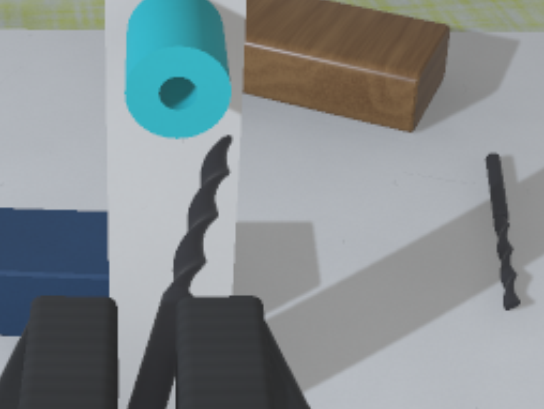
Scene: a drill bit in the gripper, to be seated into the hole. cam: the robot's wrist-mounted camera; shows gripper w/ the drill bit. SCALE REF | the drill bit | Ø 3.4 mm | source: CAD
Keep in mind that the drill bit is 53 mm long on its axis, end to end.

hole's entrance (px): [178, 93]
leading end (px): [222, 144]
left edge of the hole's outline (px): [158, 94]
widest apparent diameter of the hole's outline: 38 px
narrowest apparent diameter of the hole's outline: 33 px
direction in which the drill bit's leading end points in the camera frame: [0.20, -0.40, 0.89]
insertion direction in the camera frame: [0.00, -0.39, 0.92]
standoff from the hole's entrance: 4.1 mm
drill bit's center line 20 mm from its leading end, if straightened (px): [233, 244]
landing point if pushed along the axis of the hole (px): [221, 126]
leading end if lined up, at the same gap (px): [178, 110]
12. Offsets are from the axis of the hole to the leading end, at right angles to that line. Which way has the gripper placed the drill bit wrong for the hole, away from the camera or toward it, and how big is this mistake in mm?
Away from the camera, 5.1 mm.
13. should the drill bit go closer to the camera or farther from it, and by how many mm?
closer to the camera, 5.1 mm
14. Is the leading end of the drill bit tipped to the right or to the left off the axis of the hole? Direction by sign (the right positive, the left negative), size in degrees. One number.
12
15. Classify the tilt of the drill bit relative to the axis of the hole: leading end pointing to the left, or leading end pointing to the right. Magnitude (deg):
12° right
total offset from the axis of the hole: 7.1 mm
